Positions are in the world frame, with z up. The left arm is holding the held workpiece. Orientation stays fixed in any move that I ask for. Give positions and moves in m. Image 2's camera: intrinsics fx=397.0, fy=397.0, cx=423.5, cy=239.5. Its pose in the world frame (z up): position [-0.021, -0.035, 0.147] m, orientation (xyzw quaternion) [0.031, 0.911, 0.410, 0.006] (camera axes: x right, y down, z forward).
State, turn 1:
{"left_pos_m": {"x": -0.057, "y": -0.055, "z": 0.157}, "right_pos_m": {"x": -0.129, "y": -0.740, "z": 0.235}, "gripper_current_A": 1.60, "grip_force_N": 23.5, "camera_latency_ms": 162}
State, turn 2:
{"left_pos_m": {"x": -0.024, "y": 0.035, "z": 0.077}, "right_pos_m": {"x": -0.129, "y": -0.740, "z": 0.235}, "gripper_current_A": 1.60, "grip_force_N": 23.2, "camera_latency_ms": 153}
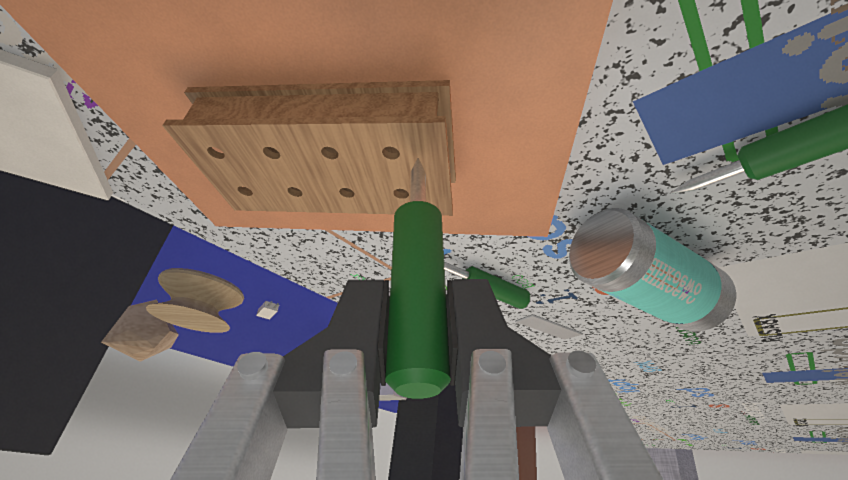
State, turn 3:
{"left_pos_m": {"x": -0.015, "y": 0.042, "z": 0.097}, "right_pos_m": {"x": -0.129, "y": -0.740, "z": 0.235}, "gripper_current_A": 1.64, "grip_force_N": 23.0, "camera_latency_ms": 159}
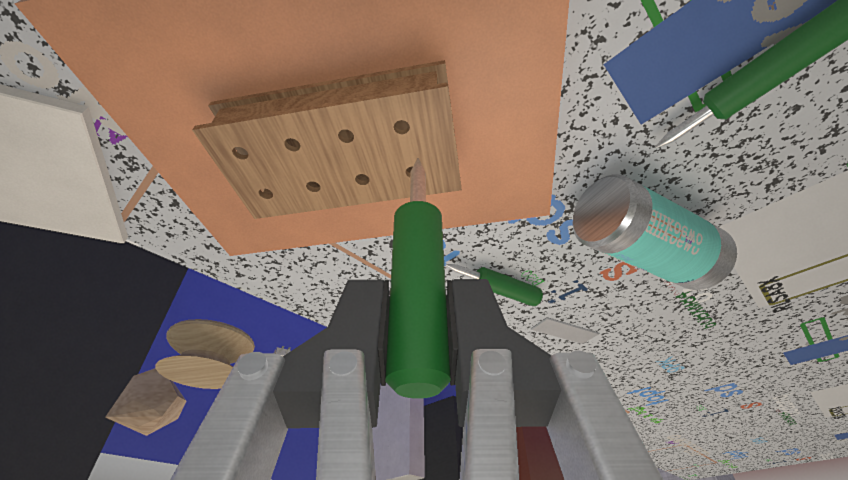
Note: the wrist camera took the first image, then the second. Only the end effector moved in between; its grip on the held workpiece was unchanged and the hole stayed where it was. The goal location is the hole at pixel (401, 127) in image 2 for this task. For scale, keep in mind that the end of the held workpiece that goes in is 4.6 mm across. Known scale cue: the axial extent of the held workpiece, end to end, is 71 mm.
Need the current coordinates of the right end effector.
{"x": -0.129, "y": -0.740, "z": 0.235}
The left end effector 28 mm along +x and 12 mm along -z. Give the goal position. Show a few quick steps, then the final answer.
Now at {"x": -0.015, "y": 0.042, "z": 0.097}
Move by {"x": 0.028, "y": 0.000, "z": -0.012}
x: -0.015 + 0.028 = 0.013
y: 0.042 + 0.000 = 0.042
z: 0.097 - 0.012 = 0.085
Final answer: {"x": 0.013, "y": 0.042, "z": 0.085}
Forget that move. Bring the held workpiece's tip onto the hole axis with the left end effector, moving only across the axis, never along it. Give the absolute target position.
{"x": -0.009, "y": 0.043, "z": 0.097}
